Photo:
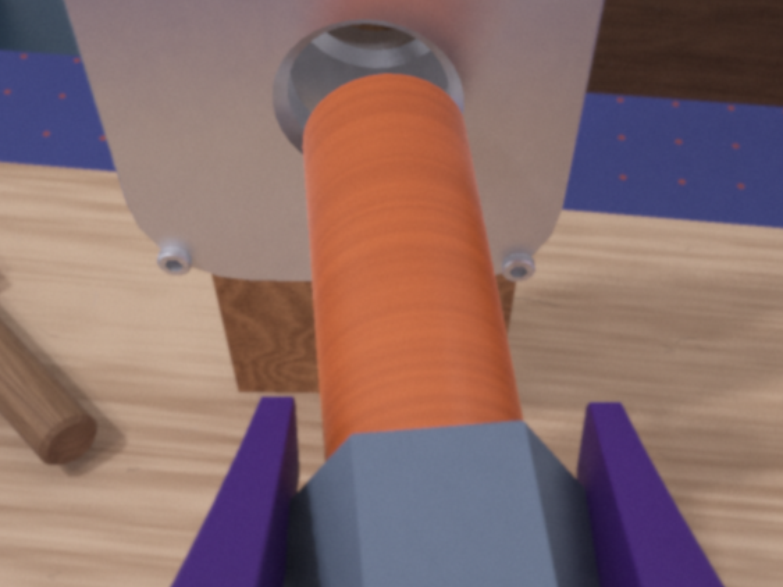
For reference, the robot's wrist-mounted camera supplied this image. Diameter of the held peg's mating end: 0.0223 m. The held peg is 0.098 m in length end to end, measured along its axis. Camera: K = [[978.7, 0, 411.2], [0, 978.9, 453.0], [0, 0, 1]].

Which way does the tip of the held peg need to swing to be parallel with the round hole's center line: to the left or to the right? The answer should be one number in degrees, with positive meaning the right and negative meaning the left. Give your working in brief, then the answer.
Tip at (383, 133)
50 mm back along its center line: (424, 442)
If it were straight, that would be at (373, 442)
The difference has a component of 51.4 px to the right
At about 9.05 px/mm, that's 51.4 / 9.05 = 5.7 mm
Its back end leans asin(5.7 / 50) = 7° that way, so its tip points to the left
Answer: 7

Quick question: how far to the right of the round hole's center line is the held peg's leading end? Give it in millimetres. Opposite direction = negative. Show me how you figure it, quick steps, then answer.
Tip at (383, 133), round hole at (368, 105)
Gap along the axis ≈ 5.1 mm
Pushed straight in, it lands at (384, 108)
Its miss has a component of 16.3 px to the right
Scale that way ≈ 7.18 px/mm
Offset = 16.3 / 7.18 = 2.3 mm
Answer: 2.3

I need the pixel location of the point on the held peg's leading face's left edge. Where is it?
(316, 135)

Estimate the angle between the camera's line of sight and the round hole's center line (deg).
39°

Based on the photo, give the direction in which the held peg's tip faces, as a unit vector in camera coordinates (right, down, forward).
[-0.11, -0.85, 0.51]

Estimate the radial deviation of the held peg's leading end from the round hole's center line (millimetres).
2.3 mm
